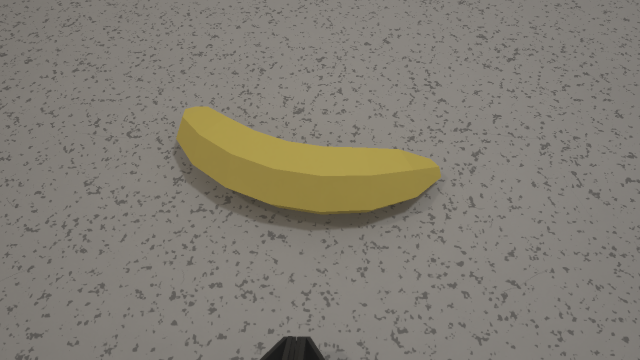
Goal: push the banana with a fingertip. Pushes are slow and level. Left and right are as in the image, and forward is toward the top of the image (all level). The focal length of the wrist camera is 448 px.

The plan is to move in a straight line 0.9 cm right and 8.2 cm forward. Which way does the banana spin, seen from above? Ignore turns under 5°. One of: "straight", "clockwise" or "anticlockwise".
anticlockwise

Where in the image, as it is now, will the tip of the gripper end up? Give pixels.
[321, 176]
